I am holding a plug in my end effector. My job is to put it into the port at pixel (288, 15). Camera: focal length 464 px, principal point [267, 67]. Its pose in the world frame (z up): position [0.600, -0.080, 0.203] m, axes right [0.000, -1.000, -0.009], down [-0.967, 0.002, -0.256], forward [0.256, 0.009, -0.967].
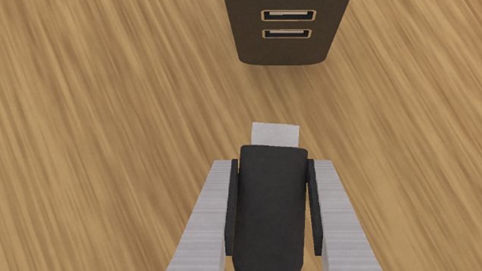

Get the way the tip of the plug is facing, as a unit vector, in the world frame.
[1.00, -0.06, 0.00]

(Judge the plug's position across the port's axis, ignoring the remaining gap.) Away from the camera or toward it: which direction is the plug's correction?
Toward the camera.

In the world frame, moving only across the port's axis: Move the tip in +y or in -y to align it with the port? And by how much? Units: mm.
-y, 4 mm

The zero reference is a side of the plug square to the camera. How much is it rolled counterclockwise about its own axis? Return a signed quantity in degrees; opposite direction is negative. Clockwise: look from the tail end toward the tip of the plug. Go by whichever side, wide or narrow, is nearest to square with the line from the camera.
0

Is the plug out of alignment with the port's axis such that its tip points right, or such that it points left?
right

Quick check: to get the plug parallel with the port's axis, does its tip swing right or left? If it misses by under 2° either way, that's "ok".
left

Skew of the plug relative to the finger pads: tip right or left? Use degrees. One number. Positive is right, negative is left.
4

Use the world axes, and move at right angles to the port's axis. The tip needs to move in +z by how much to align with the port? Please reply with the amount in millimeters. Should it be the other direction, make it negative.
11

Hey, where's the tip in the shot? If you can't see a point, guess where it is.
[275, 125]

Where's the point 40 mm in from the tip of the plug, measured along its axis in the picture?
[267, 255]

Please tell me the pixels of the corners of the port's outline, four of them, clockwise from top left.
[263, 11], [314, 10], [311, 19], [264, 19]

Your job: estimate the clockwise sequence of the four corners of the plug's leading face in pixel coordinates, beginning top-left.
[252, 122], [299, 125], [298, 127], [253, 125]

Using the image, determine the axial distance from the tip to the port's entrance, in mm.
34 mm

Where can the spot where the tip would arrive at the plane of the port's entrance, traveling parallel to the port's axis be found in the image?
[275, 27]
